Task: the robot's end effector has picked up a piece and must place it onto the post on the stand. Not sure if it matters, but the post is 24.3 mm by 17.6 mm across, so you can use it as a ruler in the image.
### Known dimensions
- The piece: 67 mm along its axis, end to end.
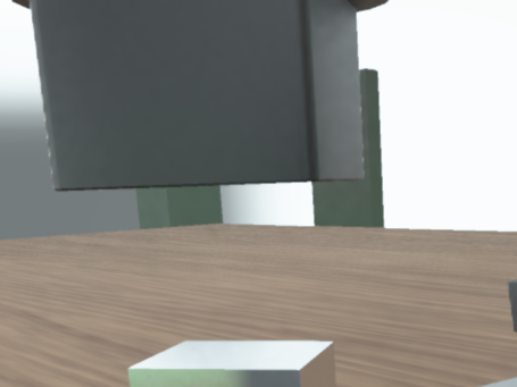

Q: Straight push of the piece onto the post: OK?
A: Yes. It's lined up and straight, so slide it straight on.

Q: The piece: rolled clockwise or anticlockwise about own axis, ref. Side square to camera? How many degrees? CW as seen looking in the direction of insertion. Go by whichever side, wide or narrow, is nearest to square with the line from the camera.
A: Clockwise, 23°

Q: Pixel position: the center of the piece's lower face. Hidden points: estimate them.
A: (222, 185)

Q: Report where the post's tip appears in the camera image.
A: (236, 354)

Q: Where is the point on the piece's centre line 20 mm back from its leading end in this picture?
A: (210, 31)

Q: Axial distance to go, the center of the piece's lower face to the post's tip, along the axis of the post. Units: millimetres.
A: 23.9 mm

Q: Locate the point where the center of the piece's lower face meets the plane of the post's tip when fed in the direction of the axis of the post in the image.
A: (236, 354)

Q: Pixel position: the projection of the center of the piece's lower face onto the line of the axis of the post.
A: (222, 185)
